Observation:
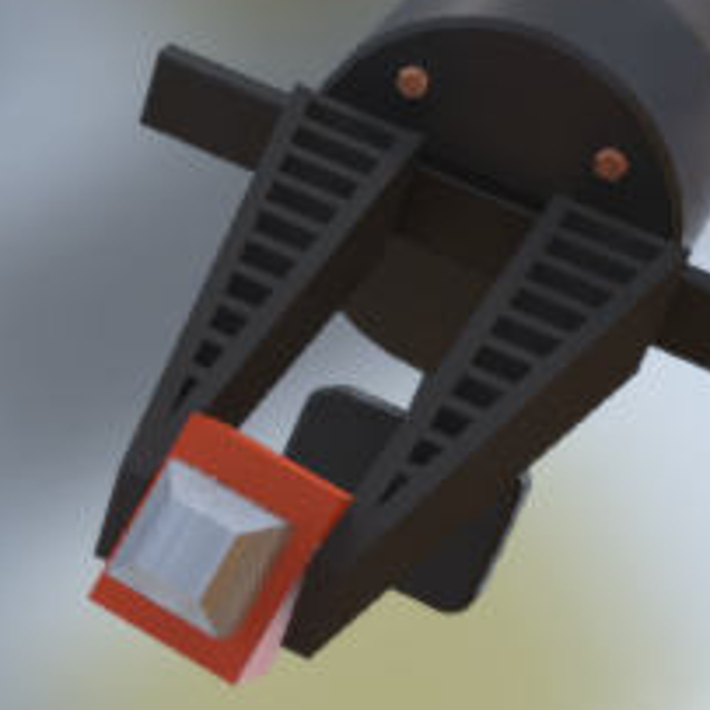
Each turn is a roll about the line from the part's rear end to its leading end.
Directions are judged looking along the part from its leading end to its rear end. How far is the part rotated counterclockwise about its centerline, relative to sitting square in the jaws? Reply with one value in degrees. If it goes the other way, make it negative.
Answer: -5
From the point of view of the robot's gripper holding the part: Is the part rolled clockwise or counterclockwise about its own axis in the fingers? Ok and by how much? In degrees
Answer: counterclockwise, 5°
